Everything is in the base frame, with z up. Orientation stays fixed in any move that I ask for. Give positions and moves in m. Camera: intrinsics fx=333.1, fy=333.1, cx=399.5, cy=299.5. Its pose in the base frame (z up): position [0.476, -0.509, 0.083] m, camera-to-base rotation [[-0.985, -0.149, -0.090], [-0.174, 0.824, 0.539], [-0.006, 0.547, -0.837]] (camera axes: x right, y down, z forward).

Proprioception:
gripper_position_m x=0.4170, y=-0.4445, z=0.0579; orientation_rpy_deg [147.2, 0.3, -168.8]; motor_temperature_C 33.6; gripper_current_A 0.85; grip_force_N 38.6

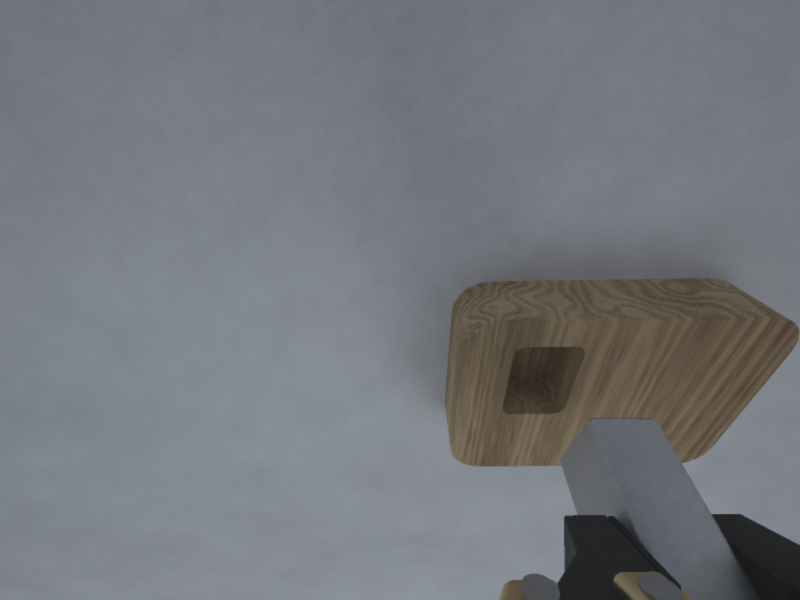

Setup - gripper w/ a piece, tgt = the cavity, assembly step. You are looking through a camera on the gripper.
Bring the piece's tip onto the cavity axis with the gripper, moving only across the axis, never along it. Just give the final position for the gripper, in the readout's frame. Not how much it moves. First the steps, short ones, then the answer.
Now at x=0.4170, y=-0.4445, z=0.0579
Move by x=0.0086, y=0.0008, z=0.0000
x: 0.4170 + 0.0086 = 0.4256
y: -0.4445 + 0.0008 = -0.4437
z: 0.0579 + 0.0000 = 0.0579
Final answer: x=0.4256, y=-0.4437, z=0.0579
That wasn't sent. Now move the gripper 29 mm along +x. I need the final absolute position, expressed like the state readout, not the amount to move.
x=0.4460, y=-0.4445, z=0.0579
